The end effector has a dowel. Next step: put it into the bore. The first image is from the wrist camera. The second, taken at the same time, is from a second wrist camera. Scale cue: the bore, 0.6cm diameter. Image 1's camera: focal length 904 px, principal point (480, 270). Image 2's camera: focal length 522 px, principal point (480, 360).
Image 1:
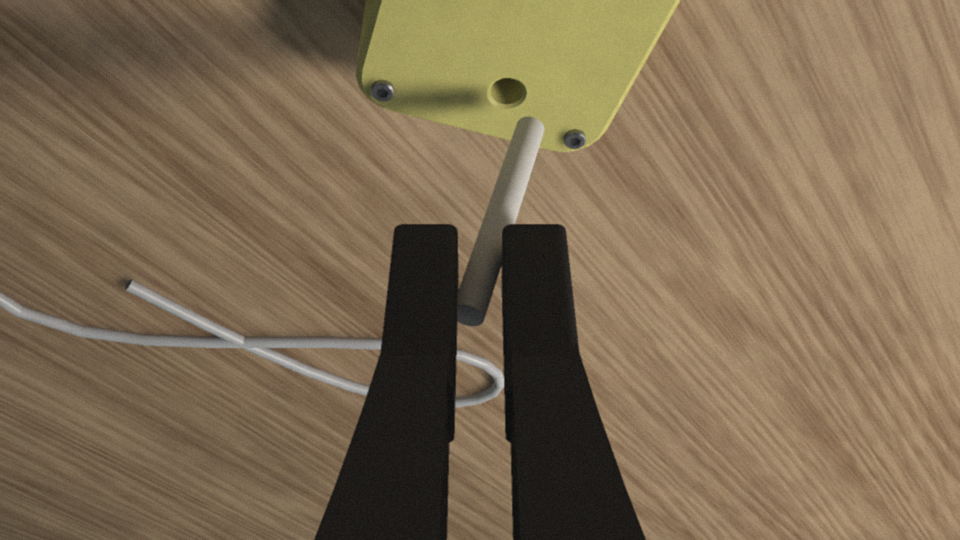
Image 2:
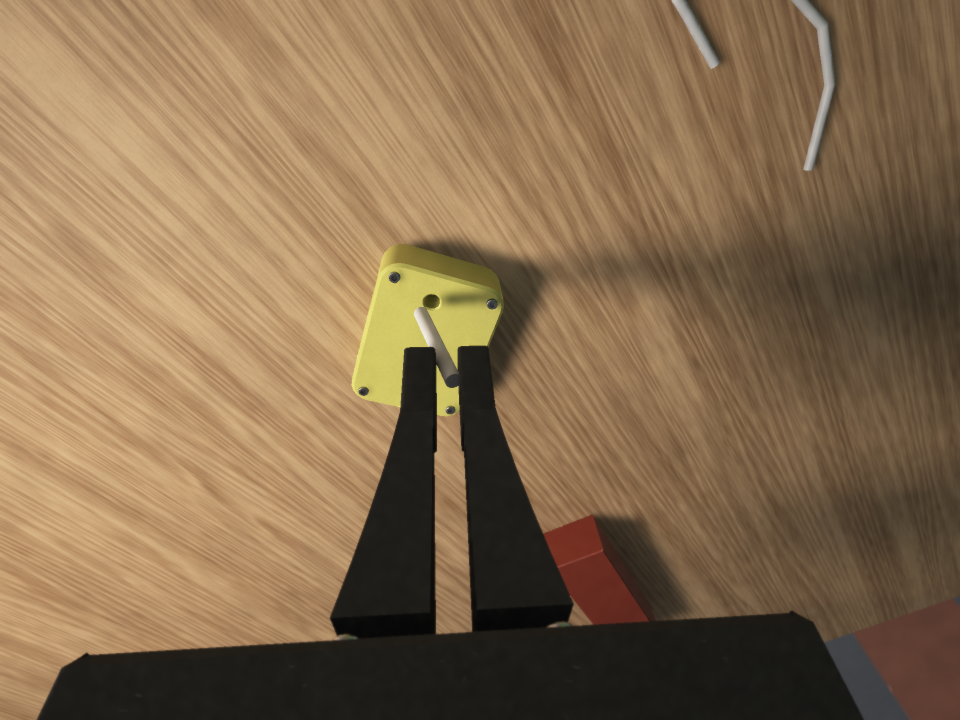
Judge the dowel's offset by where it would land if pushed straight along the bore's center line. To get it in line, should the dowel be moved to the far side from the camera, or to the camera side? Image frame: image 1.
To the camera side, 1 mm.
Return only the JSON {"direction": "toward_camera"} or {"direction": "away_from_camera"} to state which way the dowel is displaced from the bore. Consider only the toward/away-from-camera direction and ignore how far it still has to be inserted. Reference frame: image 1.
{"direction": "away_from_camera"}
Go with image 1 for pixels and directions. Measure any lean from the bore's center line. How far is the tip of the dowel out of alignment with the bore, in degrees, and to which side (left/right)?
14.4 degrees, right
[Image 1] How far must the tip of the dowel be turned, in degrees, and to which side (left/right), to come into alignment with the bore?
14.4 degrees, left
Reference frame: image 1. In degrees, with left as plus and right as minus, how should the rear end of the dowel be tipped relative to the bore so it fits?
-14.4°
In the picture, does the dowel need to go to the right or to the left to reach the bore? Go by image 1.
It needs to go to the left.
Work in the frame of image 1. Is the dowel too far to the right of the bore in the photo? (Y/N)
Y
